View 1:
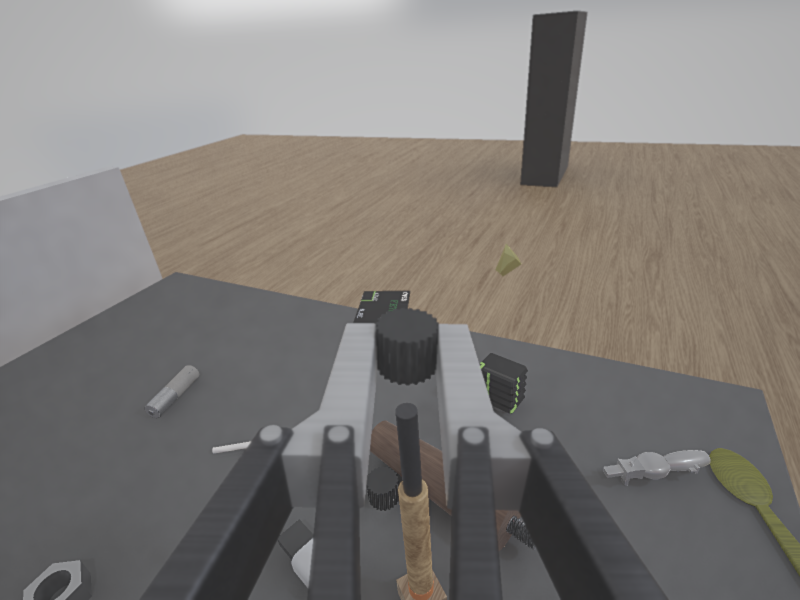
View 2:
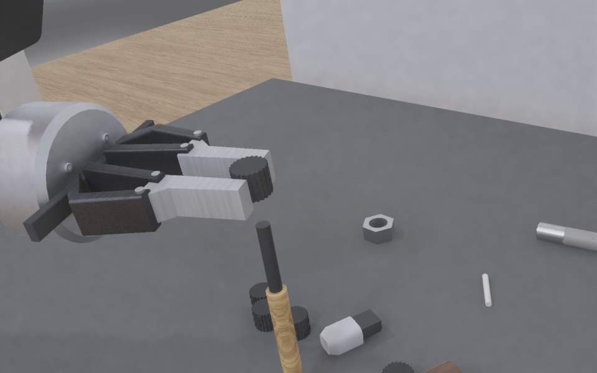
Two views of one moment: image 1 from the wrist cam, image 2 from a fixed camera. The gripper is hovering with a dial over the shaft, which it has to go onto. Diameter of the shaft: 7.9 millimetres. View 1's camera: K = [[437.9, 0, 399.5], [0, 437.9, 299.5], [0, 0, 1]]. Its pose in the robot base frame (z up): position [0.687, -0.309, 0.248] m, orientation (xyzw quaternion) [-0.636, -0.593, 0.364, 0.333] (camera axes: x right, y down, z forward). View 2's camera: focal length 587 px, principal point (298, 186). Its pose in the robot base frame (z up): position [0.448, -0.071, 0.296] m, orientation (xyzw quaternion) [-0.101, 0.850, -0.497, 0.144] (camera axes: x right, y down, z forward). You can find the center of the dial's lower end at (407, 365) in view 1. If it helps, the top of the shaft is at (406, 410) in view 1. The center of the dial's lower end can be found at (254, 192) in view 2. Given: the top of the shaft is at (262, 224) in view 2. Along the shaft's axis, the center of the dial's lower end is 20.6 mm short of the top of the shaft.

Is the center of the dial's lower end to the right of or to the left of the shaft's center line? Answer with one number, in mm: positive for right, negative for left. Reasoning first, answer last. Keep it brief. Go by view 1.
Leading end at (407, 365), shaft at (406, 410)
Gap along the axis ≈ 20.6 mm
Pushed straight on, it lands at (410, 410)
Its miss has a component of 4.1 px right
Scale that way ≈ 2.82 px/mm
Offset = 4.1 / 2.82 = 1.5 mm
=> 1.5
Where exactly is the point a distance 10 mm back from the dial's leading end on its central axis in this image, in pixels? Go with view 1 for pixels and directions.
(407, 340)
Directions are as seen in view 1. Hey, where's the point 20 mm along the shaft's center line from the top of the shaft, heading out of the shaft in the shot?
(402, 366)
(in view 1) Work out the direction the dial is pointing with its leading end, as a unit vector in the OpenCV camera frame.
[0.00, 0.86, 0.51]
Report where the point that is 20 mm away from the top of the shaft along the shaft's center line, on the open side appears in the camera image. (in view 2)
(256, 192)
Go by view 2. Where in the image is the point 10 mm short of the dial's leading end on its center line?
(250, 176)
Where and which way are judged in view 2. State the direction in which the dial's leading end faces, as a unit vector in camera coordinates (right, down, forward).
[0.16, 0.84, 0.52]
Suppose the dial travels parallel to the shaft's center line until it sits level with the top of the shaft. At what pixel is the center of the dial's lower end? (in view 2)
(261, 225)
